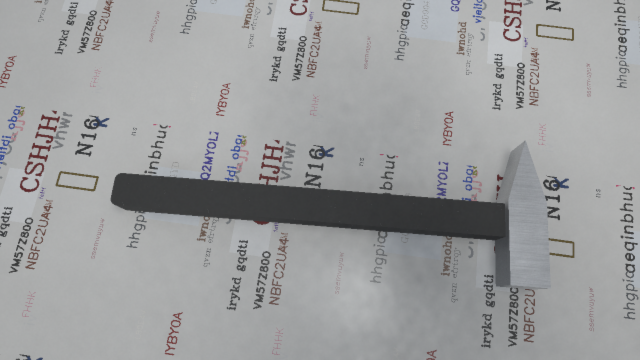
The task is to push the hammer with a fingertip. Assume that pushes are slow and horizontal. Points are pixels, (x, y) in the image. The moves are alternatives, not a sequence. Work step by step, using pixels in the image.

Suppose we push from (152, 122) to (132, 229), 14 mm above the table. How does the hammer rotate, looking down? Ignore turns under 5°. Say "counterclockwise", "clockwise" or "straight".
Center of mass: (487, 224)
Looking along the push, its line passes 213 mm right of the center of mass.
Pushing on the right turns it counterclockwise.
Answer: counterclockwise

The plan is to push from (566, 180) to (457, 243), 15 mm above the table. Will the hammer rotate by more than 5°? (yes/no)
Center of mass: (487, 224)
Looking along the push, its line passes 1 mm left of the center of mass.
That leaves almost no lever to turn it.
Answer: no
